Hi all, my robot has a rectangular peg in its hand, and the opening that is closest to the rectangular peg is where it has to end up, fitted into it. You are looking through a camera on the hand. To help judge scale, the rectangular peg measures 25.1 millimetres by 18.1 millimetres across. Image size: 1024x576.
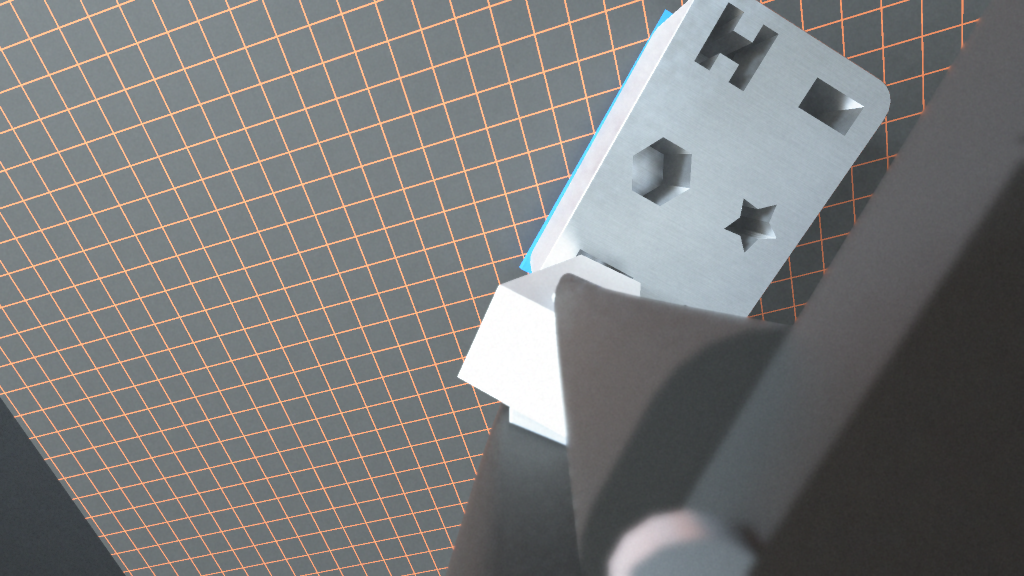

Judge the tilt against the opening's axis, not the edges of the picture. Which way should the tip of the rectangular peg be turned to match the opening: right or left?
Left
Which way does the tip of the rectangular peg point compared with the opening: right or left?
Right
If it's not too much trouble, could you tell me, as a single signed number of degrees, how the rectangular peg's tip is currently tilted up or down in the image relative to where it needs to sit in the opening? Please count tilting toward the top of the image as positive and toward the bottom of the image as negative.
-8°
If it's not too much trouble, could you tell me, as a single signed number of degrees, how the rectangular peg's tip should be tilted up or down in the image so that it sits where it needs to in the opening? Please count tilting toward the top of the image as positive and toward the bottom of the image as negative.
+8°
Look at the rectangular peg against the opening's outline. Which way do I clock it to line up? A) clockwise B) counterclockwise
A
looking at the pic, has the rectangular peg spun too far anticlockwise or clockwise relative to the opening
anticlockwise
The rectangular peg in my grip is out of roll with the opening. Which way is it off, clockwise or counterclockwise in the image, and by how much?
Counterclockwise, by 4°.
